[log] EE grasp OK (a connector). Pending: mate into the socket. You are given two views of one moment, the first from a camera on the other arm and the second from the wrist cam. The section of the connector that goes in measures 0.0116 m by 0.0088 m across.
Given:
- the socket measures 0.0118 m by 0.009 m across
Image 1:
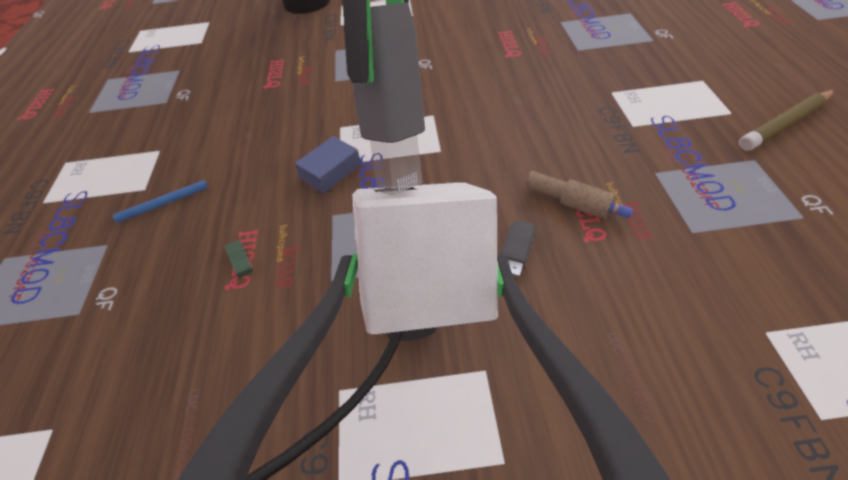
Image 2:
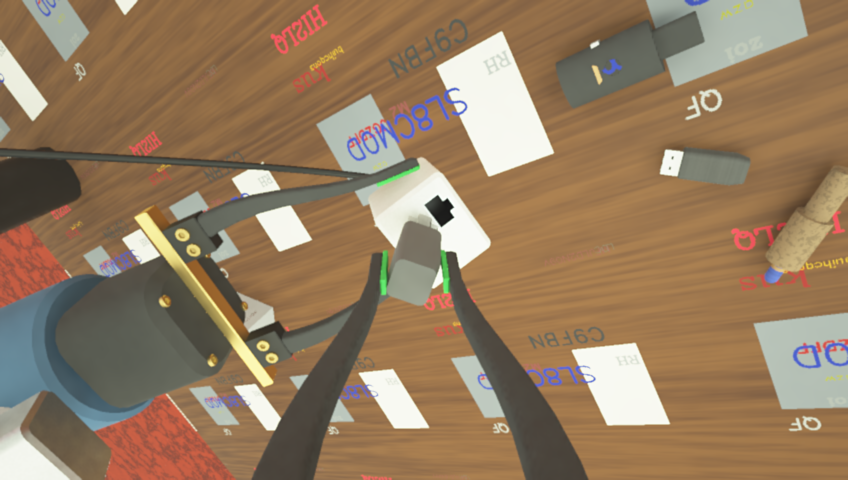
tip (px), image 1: (400, 187)
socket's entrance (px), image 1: (395, 189)
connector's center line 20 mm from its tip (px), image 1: (391, 116)
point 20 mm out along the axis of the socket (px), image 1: (391, 122)
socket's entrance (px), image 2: (439, 211)
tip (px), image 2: (420, 228)
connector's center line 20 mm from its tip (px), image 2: (417, 248)
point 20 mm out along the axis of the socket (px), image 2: (452, 226)
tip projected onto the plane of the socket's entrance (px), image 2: (420, 226)
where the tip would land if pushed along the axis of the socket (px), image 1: (400, 193)
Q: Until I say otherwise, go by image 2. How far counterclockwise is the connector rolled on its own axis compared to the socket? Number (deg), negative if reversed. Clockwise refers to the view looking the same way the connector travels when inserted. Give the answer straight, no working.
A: +35
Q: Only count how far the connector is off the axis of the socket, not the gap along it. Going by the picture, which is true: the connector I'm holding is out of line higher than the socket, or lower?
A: lower
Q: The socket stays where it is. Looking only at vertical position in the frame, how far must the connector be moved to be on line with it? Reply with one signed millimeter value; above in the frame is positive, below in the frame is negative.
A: +5.8 mm
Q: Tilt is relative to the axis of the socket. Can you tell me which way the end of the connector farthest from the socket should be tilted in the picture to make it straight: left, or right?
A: Right
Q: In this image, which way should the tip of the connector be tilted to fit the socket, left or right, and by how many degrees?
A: Left, 14 degrees
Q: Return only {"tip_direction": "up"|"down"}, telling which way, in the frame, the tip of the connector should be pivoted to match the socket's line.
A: {"tip_direction": "down"}
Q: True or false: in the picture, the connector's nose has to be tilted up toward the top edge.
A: False
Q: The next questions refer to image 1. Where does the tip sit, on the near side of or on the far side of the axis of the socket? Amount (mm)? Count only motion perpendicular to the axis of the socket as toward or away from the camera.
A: near side, 9.3 mm
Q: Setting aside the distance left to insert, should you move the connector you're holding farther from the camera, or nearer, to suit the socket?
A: Farther
